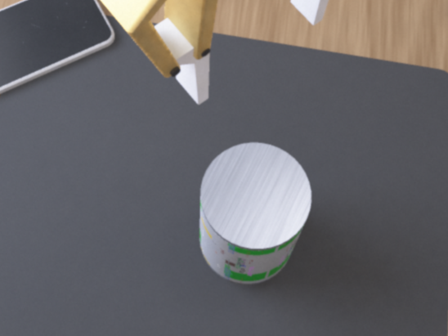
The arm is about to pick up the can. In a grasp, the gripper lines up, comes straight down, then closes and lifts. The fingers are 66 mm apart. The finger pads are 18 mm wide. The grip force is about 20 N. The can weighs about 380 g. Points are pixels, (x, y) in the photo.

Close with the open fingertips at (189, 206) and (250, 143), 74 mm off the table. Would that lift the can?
No
